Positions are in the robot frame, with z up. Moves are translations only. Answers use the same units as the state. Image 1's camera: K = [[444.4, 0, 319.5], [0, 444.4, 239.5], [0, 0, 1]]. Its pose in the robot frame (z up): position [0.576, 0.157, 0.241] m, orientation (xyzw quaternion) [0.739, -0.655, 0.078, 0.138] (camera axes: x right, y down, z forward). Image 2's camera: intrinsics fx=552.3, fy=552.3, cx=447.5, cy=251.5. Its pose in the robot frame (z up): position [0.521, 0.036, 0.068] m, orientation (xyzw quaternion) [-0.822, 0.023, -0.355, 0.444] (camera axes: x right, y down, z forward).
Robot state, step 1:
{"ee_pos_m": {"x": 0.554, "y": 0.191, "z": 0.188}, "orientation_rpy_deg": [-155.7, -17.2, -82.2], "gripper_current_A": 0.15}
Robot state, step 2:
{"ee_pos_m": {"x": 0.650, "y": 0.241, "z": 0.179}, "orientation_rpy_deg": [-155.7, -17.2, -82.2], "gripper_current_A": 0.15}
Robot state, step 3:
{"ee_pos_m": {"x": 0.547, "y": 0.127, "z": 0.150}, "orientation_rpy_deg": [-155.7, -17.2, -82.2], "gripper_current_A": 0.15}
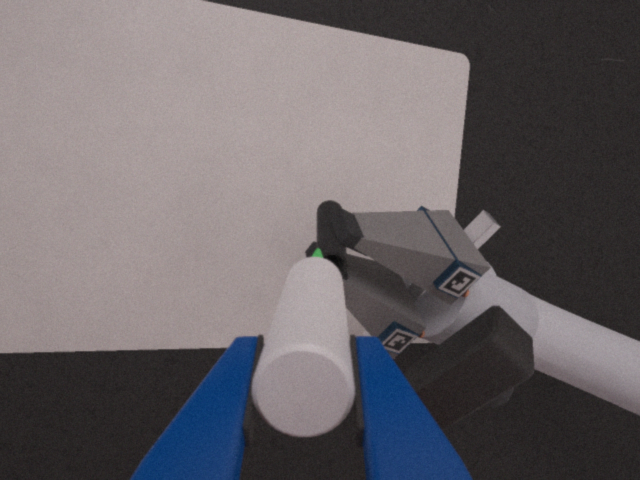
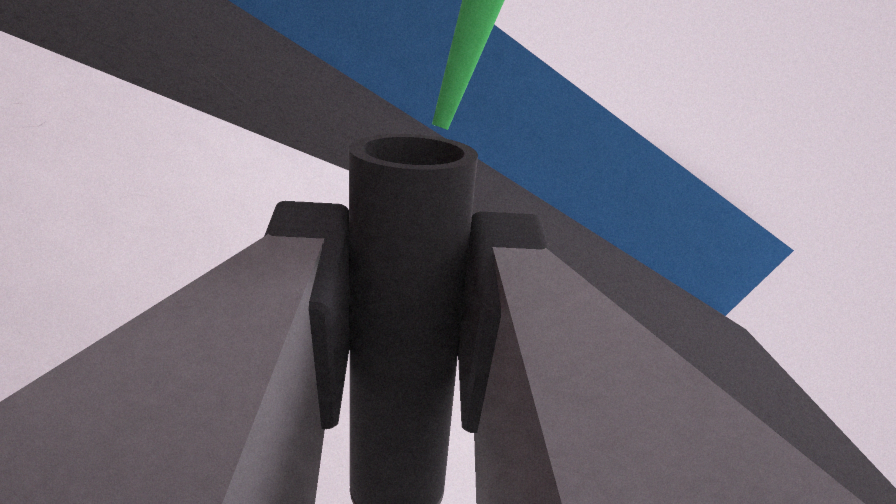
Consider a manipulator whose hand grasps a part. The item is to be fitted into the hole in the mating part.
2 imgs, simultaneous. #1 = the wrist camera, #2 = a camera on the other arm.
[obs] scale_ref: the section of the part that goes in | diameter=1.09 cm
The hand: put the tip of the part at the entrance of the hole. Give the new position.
{"x": 0.541, "y": 0.119, "z": 0.148}
